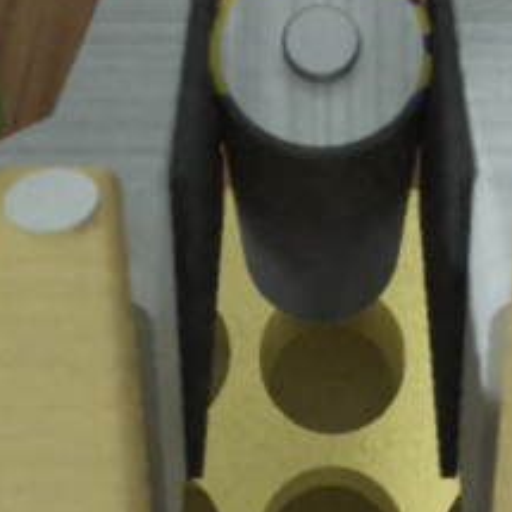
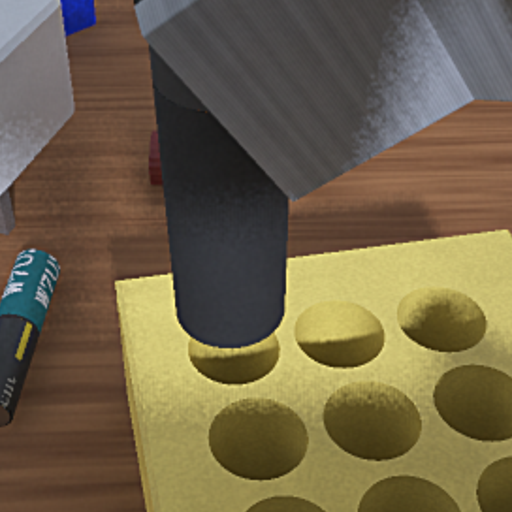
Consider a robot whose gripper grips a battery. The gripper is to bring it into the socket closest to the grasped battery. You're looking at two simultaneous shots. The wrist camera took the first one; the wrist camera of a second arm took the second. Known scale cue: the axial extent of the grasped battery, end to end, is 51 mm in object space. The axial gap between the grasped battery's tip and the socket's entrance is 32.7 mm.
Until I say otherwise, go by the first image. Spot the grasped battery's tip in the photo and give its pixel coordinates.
[321, 242]
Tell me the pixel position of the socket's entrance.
[332, 355]
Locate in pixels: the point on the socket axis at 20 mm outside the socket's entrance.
[334, 326]
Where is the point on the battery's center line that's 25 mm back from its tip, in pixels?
[321, 162]
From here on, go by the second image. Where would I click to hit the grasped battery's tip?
[230, 308]
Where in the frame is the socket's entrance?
[258, 437]
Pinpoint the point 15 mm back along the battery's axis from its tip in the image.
[227, 222]
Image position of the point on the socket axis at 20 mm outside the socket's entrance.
[264, 357]
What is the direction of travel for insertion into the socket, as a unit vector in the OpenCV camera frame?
[-0.01, 0.66, 0.76]
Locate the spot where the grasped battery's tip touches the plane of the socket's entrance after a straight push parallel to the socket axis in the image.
[226, 449]
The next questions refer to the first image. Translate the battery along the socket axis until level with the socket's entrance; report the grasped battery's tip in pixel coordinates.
[321, 303]
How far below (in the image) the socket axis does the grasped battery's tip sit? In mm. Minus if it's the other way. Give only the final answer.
-5.4
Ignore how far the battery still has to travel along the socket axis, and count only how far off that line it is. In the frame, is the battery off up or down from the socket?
up
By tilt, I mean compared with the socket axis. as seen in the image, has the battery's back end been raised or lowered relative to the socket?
it's been raised.
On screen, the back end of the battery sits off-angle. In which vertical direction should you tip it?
Down
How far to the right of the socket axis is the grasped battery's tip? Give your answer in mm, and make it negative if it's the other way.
-1.3
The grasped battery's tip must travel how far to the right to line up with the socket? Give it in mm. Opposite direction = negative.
1.3
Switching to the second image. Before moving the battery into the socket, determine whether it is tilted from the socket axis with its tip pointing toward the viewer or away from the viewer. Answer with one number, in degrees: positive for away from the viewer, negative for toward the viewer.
1
